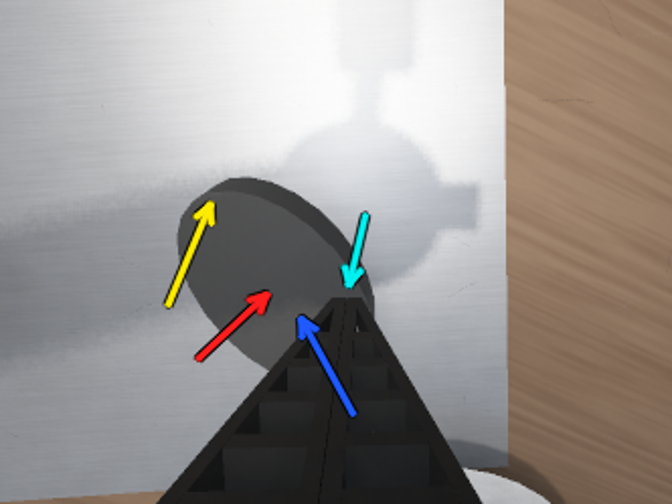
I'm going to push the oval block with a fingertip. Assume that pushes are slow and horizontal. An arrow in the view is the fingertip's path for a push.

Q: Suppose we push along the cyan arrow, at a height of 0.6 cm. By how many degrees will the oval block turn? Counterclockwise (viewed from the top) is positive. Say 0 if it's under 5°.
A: -23
